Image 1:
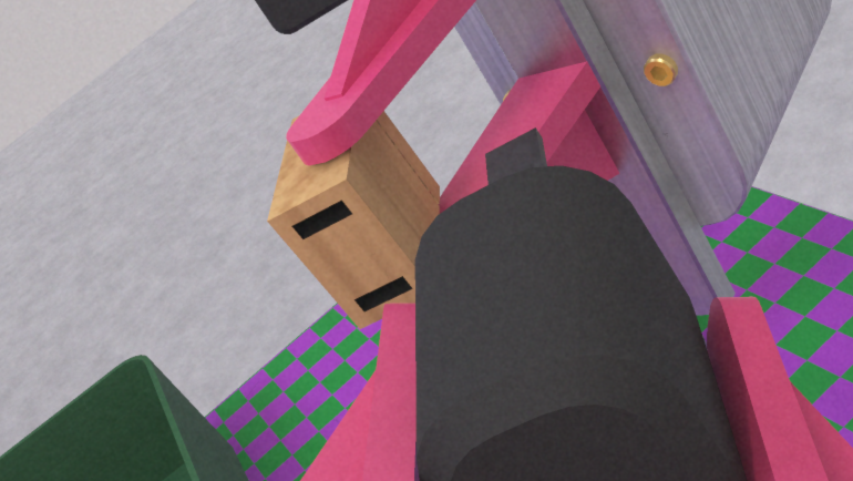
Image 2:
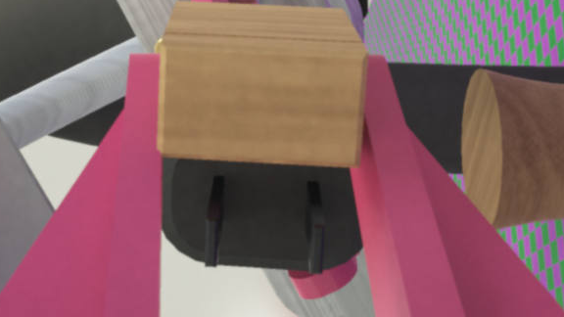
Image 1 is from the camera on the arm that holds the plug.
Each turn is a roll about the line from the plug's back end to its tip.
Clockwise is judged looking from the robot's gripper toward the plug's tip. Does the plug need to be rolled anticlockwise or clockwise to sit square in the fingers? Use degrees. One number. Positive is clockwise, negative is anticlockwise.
30

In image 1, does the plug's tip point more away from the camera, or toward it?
Away

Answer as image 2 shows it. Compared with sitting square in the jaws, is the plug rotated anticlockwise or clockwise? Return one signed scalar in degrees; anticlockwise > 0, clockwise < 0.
-30

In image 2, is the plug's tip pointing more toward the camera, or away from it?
Toward
